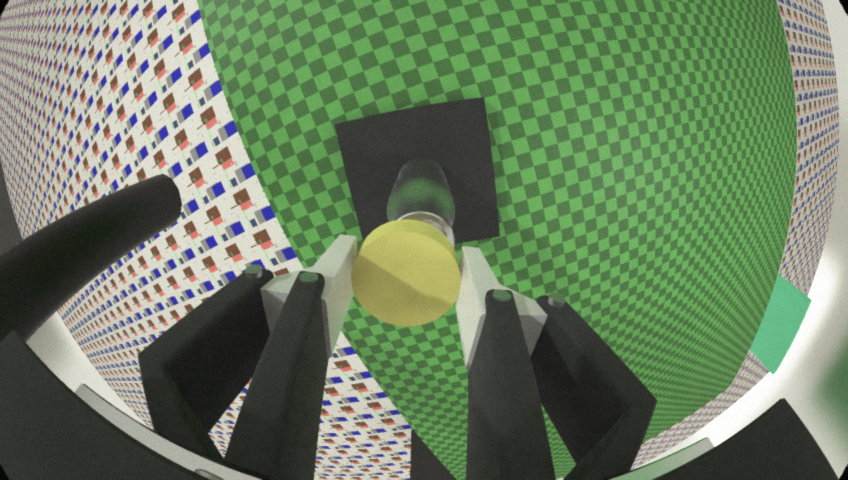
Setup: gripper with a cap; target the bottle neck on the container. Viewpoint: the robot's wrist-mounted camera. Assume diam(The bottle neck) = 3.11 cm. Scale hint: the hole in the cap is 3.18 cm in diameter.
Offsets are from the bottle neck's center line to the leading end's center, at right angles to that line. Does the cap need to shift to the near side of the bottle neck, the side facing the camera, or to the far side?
far
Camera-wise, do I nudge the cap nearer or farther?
farther
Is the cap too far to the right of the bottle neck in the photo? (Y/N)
N
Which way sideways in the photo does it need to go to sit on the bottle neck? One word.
right
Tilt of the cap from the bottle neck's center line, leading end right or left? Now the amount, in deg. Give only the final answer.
right, 0.2°
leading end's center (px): (407, 266)
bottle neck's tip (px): (420, 244)
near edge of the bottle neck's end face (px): (422, 213)
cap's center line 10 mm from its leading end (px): (405, 281)
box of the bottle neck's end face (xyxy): [387, 213, 453, 273]
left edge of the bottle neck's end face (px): (387, 242)
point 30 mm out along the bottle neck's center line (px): (420, 278)
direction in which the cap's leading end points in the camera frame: [0.00, -0.40, 0.92]
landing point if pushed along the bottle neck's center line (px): (410, 234)
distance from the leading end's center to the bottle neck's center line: 6.9 mm
